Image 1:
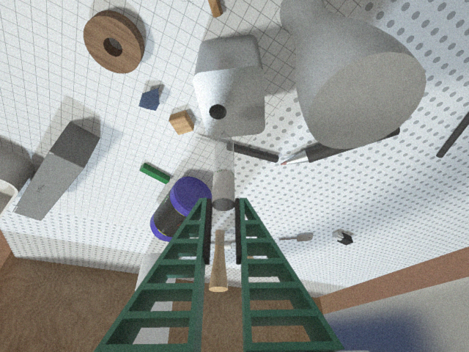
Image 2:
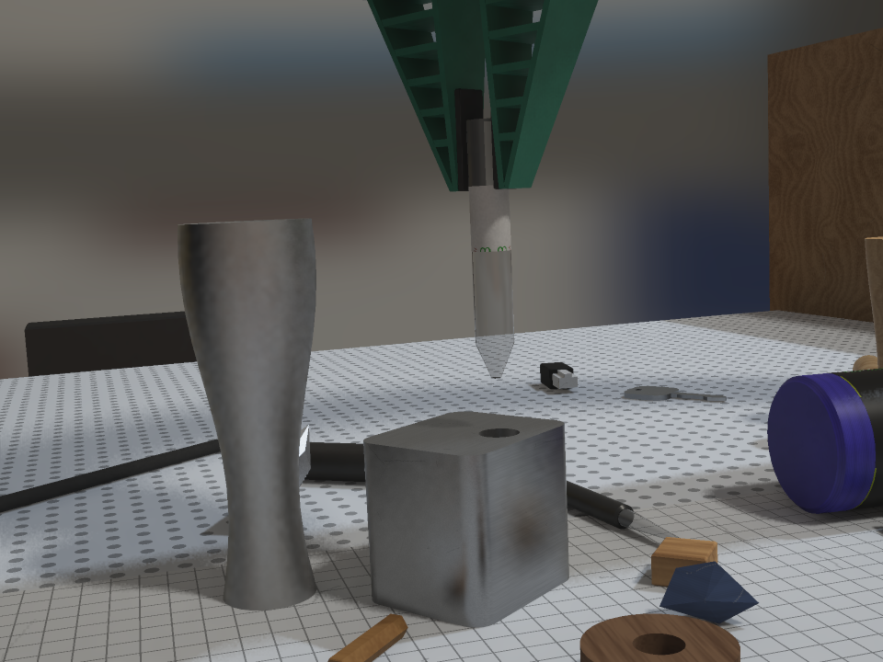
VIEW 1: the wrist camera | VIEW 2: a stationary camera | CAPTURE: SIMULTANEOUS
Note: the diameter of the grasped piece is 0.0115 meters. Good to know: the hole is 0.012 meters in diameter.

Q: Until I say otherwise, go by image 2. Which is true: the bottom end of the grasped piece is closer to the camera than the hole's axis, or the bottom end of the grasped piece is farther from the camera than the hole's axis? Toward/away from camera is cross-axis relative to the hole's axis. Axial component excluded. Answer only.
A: Farther
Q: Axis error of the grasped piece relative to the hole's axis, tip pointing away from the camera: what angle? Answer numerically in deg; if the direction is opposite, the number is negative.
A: 0
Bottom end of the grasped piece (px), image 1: [224, 132]
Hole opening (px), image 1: [217, 112]
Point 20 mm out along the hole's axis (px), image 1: [216, 131]
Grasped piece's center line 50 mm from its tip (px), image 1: [223, 194]
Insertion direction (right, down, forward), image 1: [-0.01, -0.77, 0.63]
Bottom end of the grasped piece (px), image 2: [496, 377]
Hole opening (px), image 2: [498, 432]
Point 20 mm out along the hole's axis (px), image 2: [496, 365]
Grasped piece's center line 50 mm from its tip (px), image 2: [489, 207]
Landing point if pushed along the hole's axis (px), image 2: [498, 427]
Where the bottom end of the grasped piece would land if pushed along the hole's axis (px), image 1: [224, 118]
